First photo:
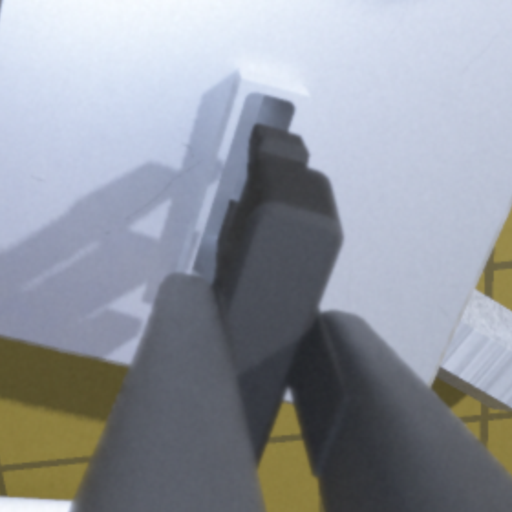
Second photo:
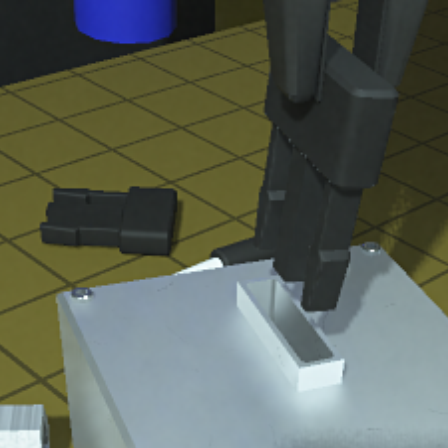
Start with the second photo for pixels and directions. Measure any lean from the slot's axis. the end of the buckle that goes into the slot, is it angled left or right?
left
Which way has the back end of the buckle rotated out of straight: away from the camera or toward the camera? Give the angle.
Away from the camera, 2.3°
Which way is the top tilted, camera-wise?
Away from the camera.
